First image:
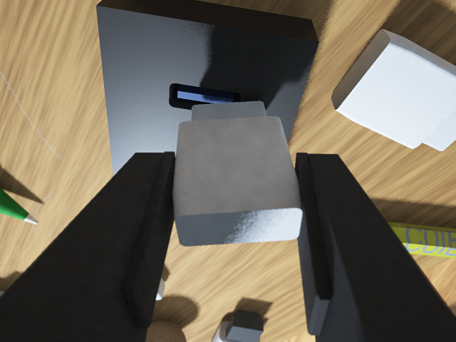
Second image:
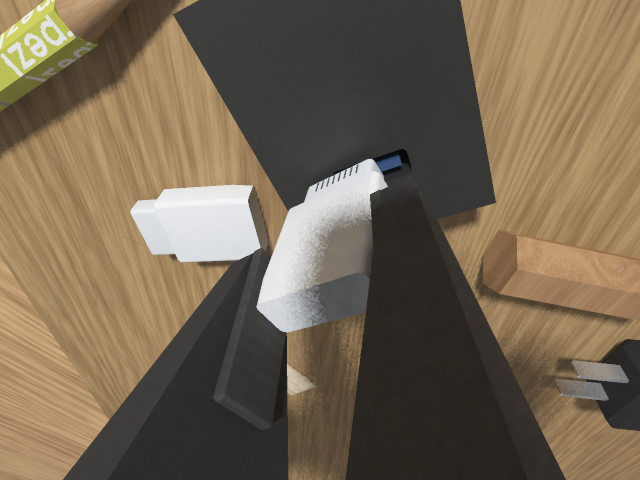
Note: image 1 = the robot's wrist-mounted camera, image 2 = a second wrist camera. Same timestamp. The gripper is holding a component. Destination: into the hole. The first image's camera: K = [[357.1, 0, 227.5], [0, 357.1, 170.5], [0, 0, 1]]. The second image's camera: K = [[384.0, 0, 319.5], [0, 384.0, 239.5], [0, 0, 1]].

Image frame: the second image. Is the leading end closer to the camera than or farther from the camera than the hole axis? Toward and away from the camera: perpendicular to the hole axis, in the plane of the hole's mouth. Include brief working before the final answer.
The second image: leading end at (345, 183), hole at (371, 173)
The first image: leading end at (228, 113), hole at (205, 100)
Let g be the gap along the axis, d the offset away from the second image's camera, and s the offset to the right in the second image
s ≈ -6.1 mm
In the second image it looks 1.7 mm out along the axis: 0.5 g + 0.86 d + 0.06 s = 1.7
In the first image it looks 1.8 mm out along the axis: 0.51 g - 0.84 d - 0.2 s = 1.8
Solving: g = 2.6 mm, d = 0.9 mm
Final answer: farther

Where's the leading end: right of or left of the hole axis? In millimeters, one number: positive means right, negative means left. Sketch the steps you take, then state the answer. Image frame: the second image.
Leading end at (345, 183), hole at (371, 173)
Gap along the axis ≈ 2.6 mm
Pushed straight in, it lands at (345, 177)
Its miss has a component of 26.4 px left
Scale that way ≈ 4.35 px/mm
Offset = 26.4 / 4.35 = 6.1 mm
Final answer: -6.1

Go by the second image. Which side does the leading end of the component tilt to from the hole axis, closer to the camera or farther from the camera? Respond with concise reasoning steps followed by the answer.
If it were straight, the component would be seen about 32° from end-on
It's seen about 34° from end-on
Its back end leans 34 - 32 = 2° farther from the camera, so its leading end points closer to the camera
Final answer: closer

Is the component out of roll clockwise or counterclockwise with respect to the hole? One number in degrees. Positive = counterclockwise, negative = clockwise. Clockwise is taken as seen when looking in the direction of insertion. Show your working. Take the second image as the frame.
Across its leading end, its midline runs from (314, 197) to (379, 168)
Matched to the hole, that would run from (311, 192) to (381, 173)
So it's rolled about 10° counterclockwise
Final answer: 10

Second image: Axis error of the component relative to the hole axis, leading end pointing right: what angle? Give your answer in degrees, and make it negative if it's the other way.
6

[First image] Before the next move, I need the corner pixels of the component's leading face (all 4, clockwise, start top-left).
(191, 104), (263, 100), (263, 122), (193, 126)

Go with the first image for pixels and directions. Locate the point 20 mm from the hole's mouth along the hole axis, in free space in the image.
(194, 150)

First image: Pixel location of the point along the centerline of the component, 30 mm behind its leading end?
(236, 205)

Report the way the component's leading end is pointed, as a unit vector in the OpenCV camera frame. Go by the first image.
[-0.05, -0.67, 0.74]

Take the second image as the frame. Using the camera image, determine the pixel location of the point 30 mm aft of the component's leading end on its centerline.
(323, 281)

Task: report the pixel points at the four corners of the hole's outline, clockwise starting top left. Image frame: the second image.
(330, 173), (405, 147), (413, 172), (340, 196)

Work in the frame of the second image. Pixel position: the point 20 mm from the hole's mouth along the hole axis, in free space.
(375, 226)

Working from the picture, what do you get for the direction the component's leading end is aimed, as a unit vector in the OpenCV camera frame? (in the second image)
[0.17, -0.66, 0.73]

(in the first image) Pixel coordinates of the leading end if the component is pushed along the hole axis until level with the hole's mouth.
(228, 107)
